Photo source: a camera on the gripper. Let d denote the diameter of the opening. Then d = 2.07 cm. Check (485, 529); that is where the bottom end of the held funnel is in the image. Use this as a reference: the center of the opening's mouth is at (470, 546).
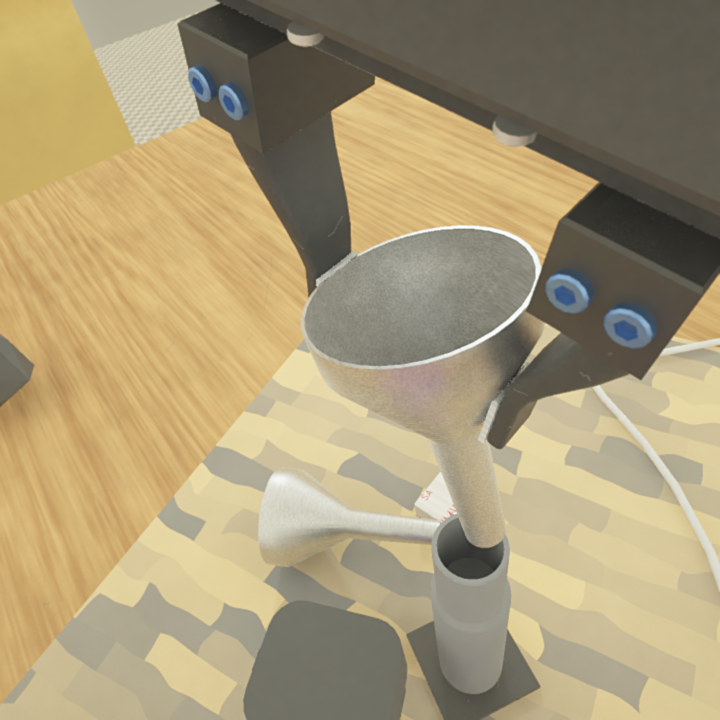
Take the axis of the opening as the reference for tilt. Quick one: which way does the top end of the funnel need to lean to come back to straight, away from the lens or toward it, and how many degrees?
Toward the lens, 7.5°
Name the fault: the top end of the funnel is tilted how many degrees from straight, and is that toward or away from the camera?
7.5 degrees away from the camera
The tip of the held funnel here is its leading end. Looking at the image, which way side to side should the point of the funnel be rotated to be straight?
Left
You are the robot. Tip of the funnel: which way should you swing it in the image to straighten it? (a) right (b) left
b
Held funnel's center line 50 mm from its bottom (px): (450, 410)
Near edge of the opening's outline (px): (469, 579)
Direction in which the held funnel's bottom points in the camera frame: [0.30, 0.75, 0.59]
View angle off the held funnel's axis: 34.9 degrees
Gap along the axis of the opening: 0.0123 m
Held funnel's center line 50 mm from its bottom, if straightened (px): (489, 430)
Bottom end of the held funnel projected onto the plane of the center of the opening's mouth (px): (484, 547)
